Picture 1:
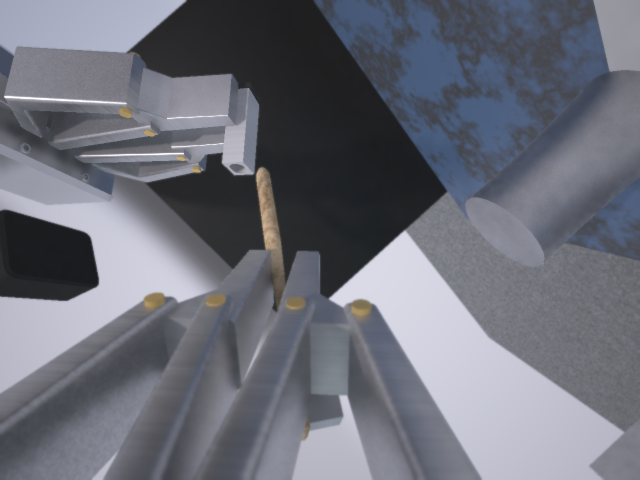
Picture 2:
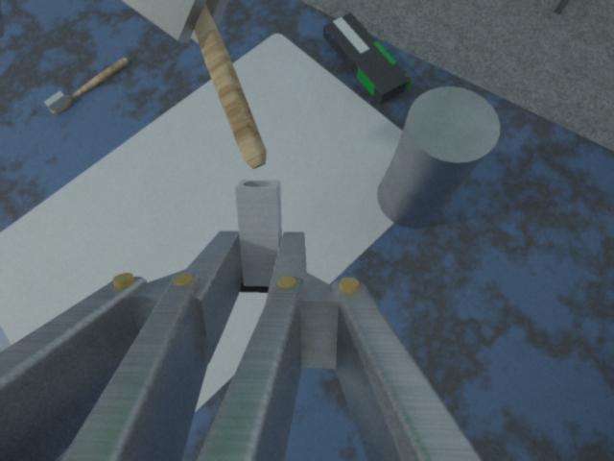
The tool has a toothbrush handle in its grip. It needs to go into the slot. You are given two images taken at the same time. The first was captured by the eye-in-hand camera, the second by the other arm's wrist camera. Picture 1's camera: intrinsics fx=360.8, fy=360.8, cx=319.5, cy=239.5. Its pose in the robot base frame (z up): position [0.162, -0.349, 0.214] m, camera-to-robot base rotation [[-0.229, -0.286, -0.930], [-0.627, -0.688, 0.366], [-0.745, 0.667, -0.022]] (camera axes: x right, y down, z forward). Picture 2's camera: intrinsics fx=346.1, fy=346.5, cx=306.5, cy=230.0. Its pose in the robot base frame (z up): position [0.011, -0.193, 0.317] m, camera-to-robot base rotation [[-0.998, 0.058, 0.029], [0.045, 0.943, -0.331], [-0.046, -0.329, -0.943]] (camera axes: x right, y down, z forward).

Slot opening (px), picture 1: [238, 168]
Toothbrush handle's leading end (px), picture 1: [262, 172]
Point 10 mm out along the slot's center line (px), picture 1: [236, 189]
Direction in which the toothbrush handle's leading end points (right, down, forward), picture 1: [-0.20, -0.77, 0.61]
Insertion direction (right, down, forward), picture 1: [0.03, -0.97, 0.23]
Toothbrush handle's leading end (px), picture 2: [259, 166]
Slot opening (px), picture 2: [258, 183]
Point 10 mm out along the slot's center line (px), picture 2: [256, 152]
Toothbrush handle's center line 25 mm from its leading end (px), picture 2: [232, 98]
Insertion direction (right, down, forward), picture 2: [0.00, 0.92, 0.39]
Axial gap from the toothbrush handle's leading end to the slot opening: 3.1 mm
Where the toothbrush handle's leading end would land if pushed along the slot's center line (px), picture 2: [259, 174]
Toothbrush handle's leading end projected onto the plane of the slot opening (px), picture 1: [262, 165]
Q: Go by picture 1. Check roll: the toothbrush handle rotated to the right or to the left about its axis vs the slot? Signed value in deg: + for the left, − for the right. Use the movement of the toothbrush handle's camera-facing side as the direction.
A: -18
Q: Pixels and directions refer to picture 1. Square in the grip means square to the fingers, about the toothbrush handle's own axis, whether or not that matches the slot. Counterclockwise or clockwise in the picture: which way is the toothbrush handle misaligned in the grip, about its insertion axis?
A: clockwise
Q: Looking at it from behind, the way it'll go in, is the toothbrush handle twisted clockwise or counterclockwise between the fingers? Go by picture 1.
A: clockwise
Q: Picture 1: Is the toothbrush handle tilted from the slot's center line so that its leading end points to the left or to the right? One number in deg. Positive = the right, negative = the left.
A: -7
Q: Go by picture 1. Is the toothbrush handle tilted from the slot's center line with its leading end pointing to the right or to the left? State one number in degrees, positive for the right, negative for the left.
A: -7
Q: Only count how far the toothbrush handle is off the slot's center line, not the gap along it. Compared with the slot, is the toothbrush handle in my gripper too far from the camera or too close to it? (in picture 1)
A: It's too close to the camera.
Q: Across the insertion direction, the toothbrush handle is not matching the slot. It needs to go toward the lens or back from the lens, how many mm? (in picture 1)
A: Back from the lens, 6.3 mm.
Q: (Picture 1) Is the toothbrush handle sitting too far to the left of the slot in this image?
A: No
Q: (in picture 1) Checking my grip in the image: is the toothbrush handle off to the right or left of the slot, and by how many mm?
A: Right, 10.3 mm
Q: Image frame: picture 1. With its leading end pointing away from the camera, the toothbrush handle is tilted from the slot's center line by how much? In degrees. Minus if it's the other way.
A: +27
